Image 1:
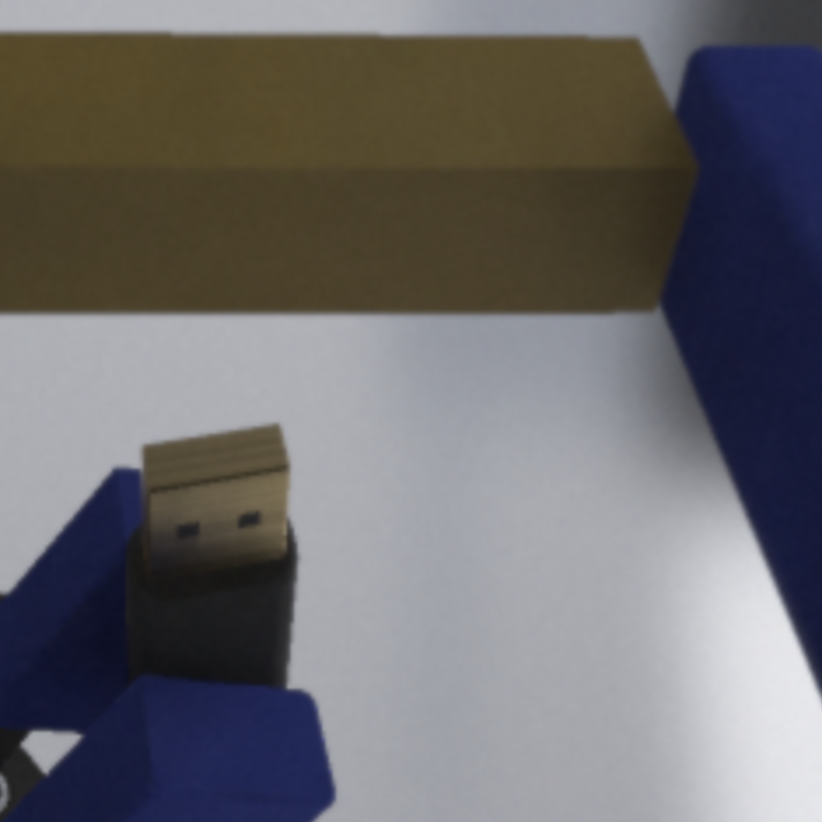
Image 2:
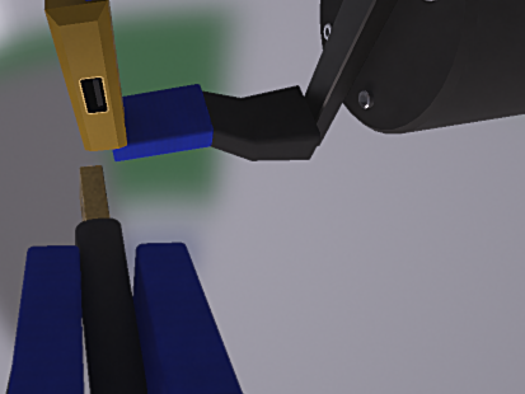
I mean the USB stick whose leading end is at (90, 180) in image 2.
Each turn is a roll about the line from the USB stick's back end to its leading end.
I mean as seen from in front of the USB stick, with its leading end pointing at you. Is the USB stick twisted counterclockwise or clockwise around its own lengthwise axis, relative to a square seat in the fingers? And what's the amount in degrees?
0.0°
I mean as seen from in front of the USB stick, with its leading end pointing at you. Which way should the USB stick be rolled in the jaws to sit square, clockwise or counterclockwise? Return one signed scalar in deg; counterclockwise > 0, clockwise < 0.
0.0
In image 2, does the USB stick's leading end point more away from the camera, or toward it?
Away
